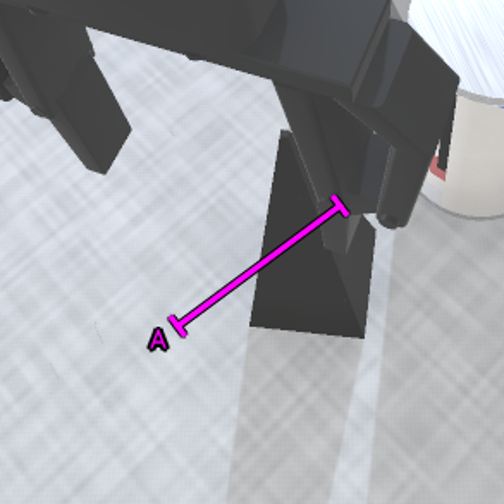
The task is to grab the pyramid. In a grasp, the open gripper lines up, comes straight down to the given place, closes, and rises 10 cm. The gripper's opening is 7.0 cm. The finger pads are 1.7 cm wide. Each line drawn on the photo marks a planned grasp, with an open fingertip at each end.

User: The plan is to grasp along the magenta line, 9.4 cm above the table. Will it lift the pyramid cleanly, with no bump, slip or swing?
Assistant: No
